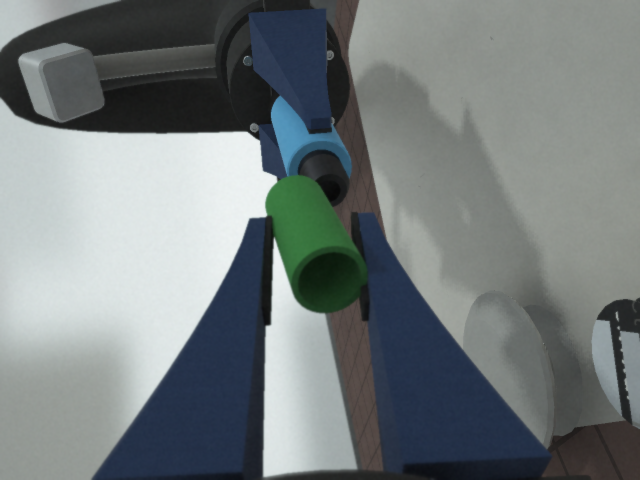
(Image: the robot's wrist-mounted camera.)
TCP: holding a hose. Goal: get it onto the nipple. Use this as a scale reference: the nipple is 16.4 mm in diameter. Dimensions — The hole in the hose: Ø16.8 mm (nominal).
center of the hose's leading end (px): (294, 203)
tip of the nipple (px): (328, 191)
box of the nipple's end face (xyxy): [309, 174, 346, 208]
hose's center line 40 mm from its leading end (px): (321, 261)
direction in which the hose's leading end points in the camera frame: [-0.22, -0.46, 0.86]
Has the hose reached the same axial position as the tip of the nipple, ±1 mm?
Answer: yes
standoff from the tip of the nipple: 1 mm
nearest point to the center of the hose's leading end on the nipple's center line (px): (329, 192)
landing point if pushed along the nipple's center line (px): (294, 201)
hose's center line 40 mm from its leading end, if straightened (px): (314, 271)
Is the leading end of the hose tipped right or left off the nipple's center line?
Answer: left
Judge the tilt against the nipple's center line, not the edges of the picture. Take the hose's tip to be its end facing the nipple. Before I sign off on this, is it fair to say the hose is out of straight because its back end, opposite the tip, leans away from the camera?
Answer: No
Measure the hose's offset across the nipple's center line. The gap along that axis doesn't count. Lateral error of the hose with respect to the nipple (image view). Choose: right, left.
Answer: Left
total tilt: 5°
